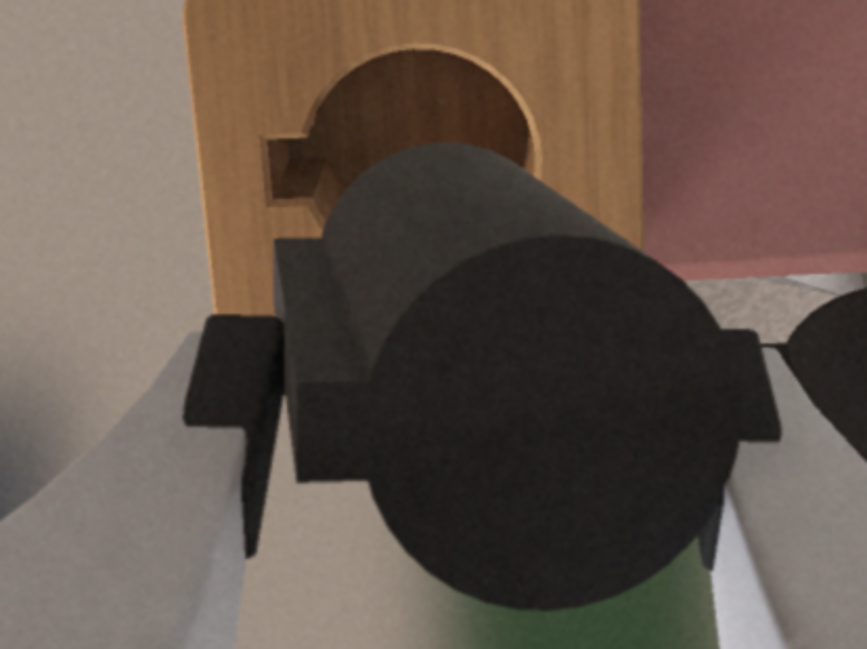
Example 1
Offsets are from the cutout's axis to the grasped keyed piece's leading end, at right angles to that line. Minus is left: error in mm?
3.3 mm
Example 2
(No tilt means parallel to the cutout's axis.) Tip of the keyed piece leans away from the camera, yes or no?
Yes
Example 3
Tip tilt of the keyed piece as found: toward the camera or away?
As found, the tip is tilted 9° away from the camera.
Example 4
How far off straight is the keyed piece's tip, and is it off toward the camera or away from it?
9°, away from the camera
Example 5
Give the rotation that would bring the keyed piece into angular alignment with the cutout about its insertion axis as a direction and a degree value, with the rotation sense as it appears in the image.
anticlockwise 5 deg
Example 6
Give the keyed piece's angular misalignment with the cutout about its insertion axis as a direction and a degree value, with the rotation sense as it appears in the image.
clockwise 5 deg
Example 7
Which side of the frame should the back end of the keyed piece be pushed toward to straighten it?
Left
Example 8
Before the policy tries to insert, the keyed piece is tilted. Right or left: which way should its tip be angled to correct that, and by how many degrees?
Right, 8 degrees
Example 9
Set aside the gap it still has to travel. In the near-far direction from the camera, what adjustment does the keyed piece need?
Move it nearer the camera.
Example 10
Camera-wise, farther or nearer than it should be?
Farther
